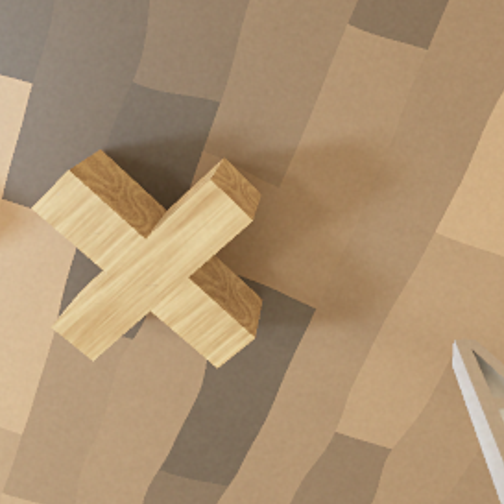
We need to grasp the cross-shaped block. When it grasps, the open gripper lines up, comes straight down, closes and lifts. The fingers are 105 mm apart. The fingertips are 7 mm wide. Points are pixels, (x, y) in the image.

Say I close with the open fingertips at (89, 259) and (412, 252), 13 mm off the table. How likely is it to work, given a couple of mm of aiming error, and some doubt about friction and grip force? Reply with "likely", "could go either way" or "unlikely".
likely
